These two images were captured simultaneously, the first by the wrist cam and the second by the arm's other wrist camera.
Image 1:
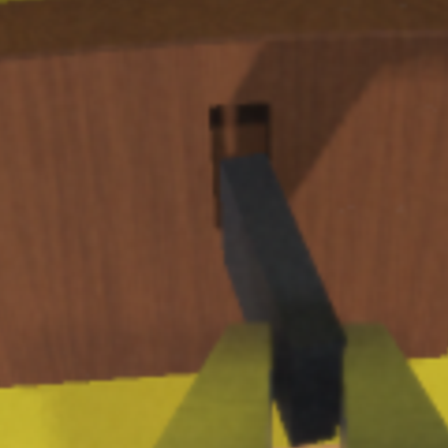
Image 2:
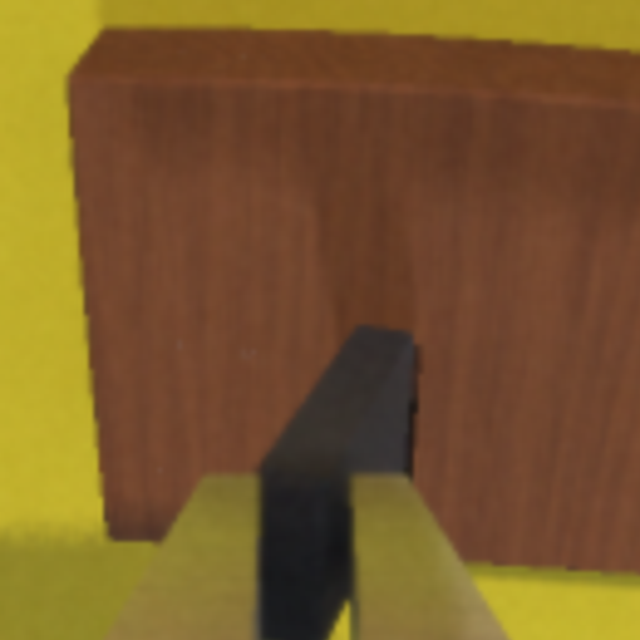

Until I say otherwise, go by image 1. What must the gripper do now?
Swing the held item's tail end 11° left and 7° toward the camera, pivoting on its tip. Move the held item 4.1 mm toward the camera. Then push it straight in.
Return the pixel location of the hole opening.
(241, 168)
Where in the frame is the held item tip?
(241, 203)
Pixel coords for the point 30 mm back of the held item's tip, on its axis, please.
(305, 367)
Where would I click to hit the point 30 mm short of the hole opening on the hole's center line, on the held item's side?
(257, 312)
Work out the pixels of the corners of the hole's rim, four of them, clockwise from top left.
(208, 105), (270, 102), (272, 225), (215, 229)
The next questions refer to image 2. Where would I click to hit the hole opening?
(380, 421)
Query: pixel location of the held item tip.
(383, 403)
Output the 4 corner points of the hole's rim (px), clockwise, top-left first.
(346, 340), (421, 345), (411, 497), (342, 493)
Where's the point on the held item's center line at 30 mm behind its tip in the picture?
(305, 539)
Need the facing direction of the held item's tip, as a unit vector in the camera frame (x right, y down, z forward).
[0.29, -0.52, 0.80]
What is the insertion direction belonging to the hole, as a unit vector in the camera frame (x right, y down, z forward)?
[0.10, -0.64, 0.76]
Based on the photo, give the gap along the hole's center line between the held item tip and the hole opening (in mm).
2.6 mm
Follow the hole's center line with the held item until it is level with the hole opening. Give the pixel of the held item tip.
(384, 390)
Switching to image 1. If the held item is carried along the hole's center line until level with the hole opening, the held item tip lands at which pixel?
(240, 192)
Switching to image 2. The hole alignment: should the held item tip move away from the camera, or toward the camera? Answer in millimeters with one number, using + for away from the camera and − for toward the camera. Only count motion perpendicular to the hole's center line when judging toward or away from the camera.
4.1
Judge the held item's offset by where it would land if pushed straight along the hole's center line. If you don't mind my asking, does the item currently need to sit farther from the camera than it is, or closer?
farther
